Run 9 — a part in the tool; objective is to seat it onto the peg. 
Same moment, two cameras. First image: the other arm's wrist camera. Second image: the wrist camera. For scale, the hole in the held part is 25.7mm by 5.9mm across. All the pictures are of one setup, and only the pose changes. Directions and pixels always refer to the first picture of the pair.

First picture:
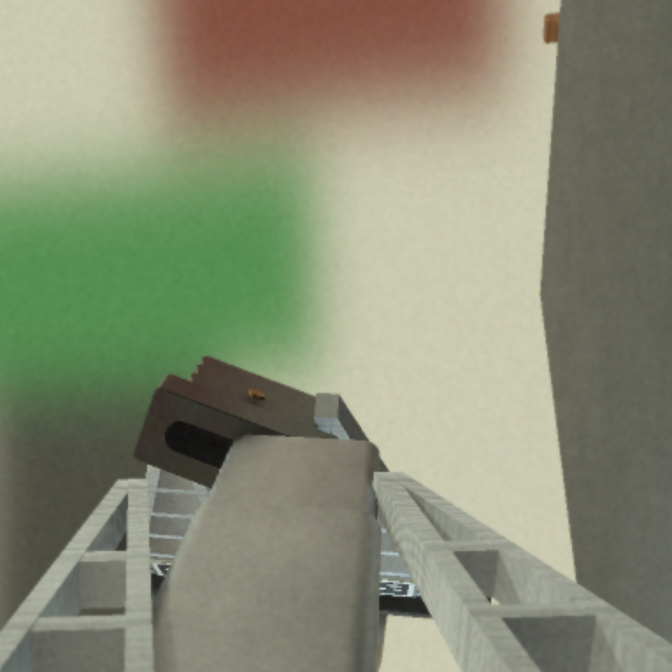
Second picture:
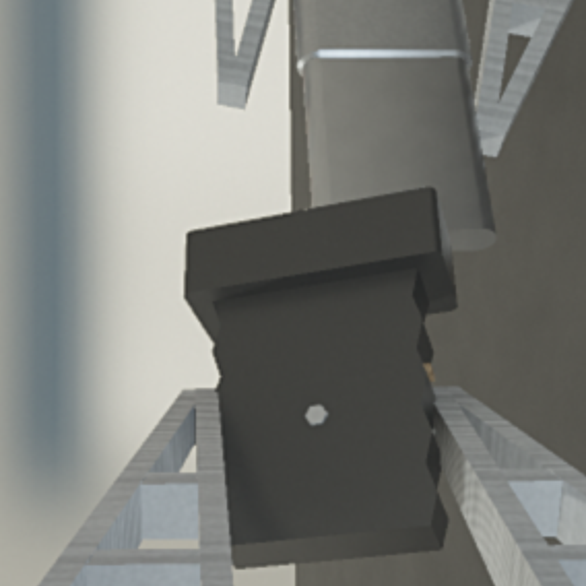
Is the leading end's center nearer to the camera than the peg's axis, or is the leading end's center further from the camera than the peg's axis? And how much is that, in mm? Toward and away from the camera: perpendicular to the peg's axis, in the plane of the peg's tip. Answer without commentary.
Further, 5.4 mm
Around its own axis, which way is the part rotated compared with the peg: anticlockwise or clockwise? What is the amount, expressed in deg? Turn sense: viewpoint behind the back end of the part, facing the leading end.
Anticlockwise, 19°

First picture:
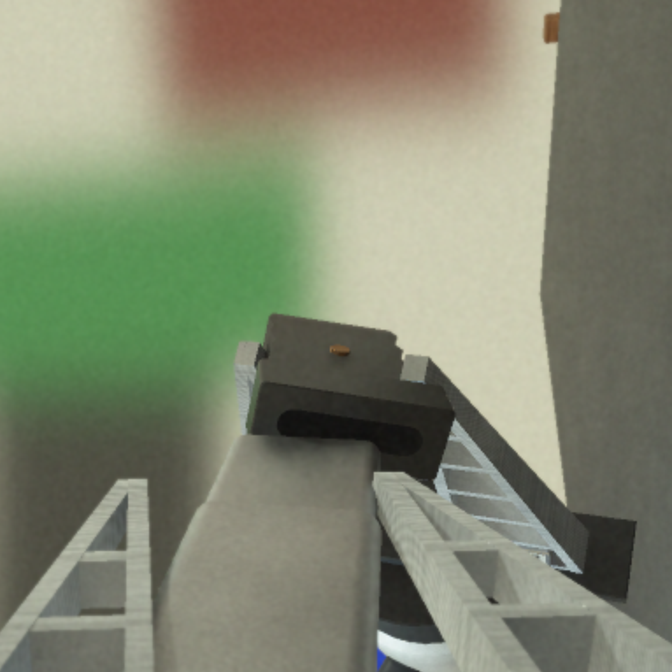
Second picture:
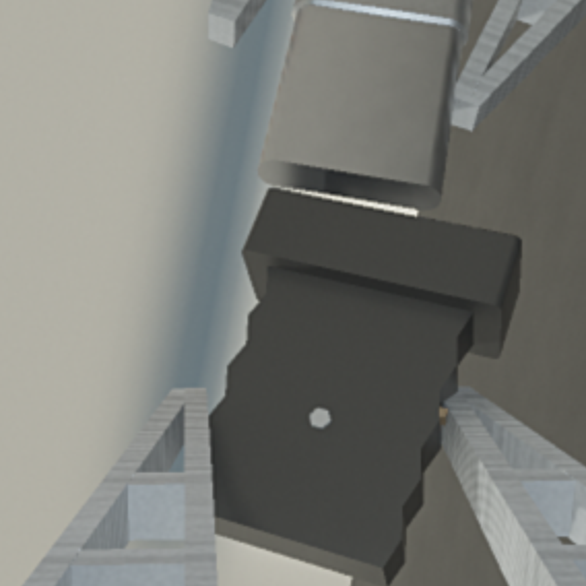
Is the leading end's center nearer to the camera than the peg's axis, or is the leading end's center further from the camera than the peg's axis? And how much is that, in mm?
Nearer, 2.8 mm
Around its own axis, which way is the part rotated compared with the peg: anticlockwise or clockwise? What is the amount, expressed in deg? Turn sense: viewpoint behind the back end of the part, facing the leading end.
Anticlockwise, 10°

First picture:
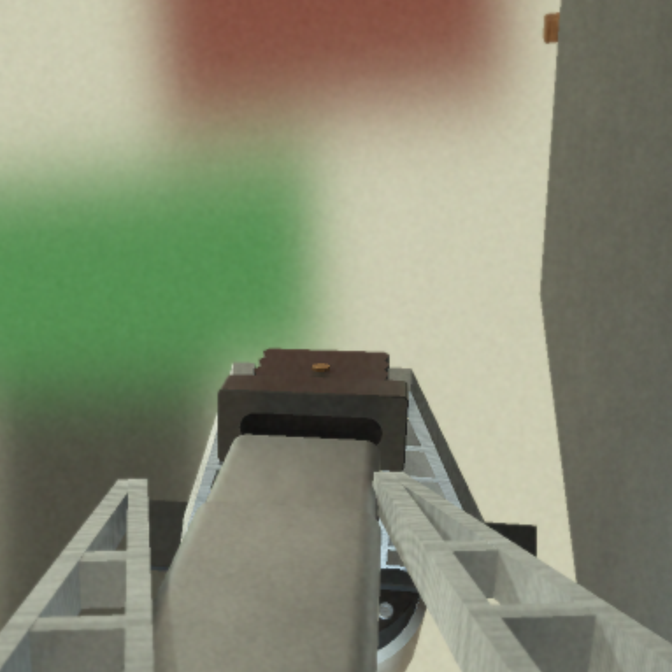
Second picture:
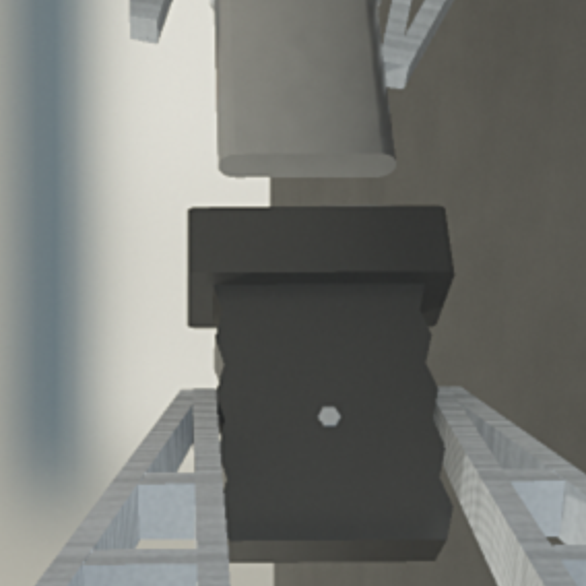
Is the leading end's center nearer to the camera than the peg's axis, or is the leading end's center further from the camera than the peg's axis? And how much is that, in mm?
0.0 mm
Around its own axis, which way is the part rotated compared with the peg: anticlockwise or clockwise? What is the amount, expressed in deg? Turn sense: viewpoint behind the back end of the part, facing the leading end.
0°

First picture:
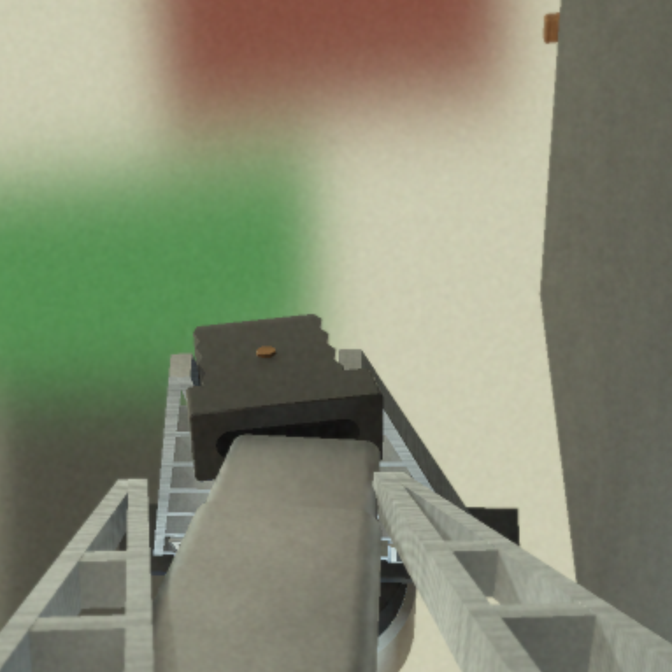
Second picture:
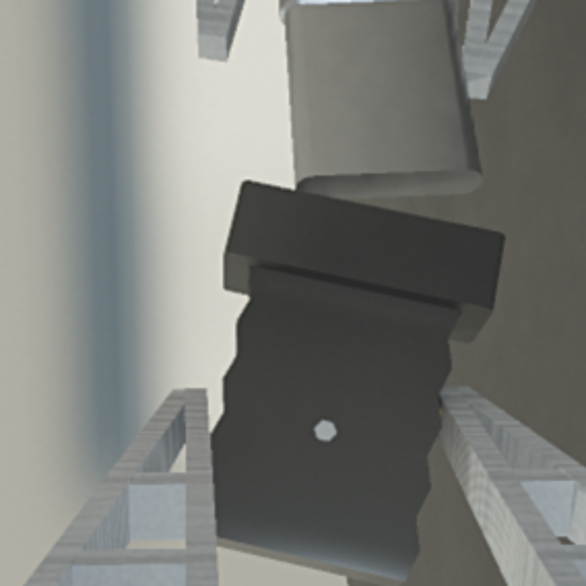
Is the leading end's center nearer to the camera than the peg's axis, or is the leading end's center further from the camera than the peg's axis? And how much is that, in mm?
Further, 0.9 mm
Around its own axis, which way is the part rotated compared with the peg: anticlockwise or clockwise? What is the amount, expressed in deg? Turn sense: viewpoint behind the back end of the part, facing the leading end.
Clockwise, 3°

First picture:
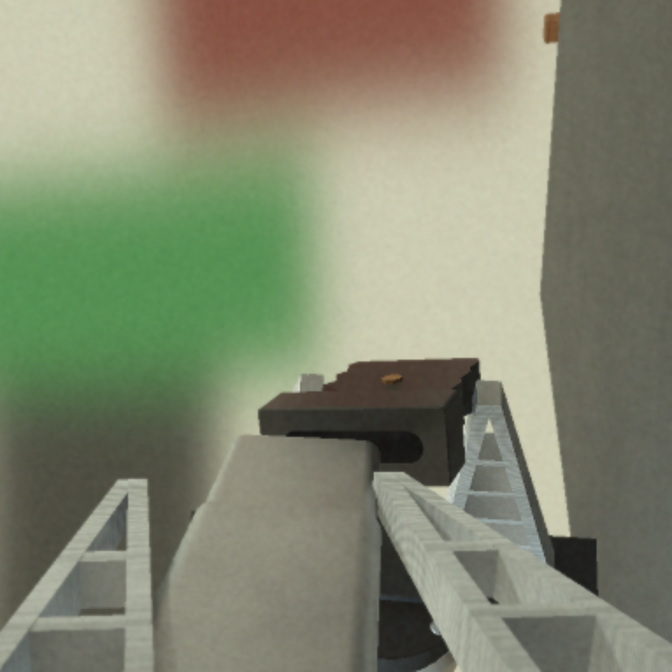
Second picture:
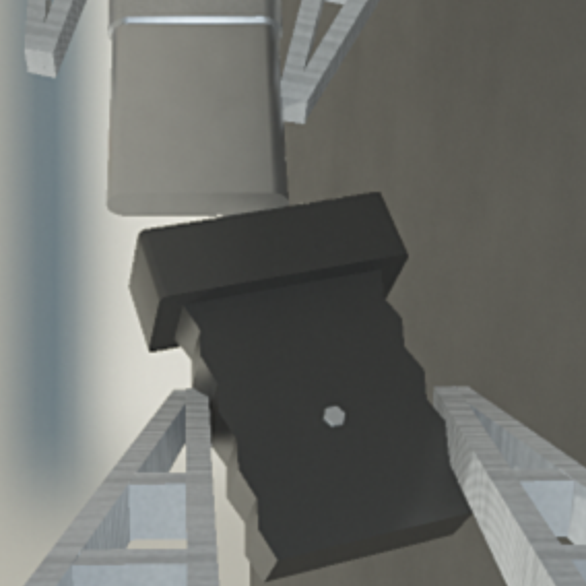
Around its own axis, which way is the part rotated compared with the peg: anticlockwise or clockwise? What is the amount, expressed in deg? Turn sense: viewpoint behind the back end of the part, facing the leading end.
Clockwise, 8°
